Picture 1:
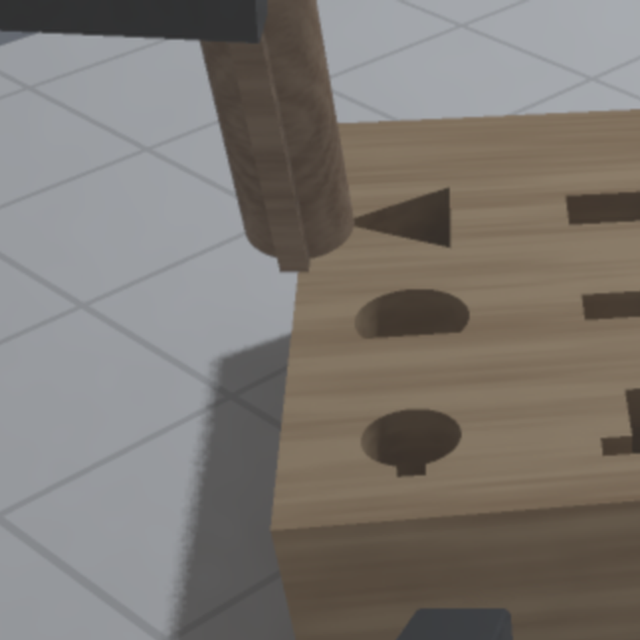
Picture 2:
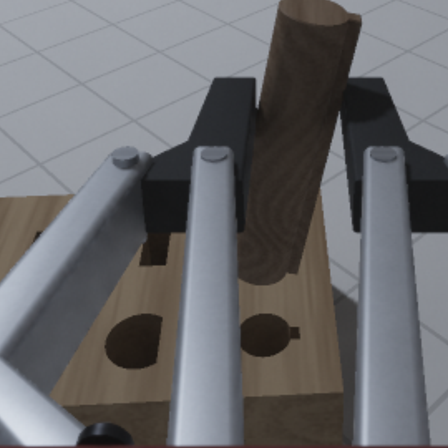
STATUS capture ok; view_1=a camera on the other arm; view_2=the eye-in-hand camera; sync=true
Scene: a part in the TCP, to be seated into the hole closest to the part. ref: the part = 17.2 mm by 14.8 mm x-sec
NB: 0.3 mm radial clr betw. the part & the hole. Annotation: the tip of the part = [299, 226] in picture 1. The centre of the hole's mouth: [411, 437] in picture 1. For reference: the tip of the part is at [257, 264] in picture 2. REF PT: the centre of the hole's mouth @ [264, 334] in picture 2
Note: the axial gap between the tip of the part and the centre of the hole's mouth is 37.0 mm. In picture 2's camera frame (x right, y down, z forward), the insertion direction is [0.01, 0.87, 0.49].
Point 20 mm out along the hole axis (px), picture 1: [394, 326]
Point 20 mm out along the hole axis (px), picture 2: [261, 282]
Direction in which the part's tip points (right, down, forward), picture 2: [-0.19, 0.87, 0.46]
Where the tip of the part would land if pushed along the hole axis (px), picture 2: [263, 366]
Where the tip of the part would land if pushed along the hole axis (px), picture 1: [340, 441]
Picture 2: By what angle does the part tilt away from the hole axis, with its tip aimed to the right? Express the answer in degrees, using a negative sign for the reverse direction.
-12
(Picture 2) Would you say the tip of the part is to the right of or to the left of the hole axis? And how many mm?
Left, 0.7 mm
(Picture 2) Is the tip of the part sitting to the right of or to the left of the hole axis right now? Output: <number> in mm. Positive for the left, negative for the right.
0.7
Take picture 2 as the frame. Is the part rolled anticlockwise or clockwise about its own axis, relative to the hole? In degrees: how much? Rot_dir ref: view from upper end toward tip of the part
Clockwise, 3°
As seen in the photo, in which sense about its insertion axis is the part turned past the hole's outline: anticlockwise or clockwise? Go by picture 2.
clockwise
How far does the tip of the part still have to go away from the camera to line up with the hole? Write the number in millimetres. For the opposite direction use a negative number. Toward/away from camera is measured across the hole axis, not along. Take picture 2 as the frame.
10.6
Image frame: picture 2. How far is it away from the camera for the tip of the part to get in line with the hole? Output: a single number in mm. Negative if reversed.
10.6
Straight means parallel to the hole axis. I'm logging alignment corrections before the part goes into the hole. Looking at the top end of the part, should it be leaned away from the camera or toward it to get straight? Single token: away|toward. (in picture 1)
away
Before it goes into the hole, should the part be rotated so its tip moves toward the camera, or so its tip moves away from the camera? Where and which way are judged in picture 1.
It should be rotated so its tip moves toward the camera.
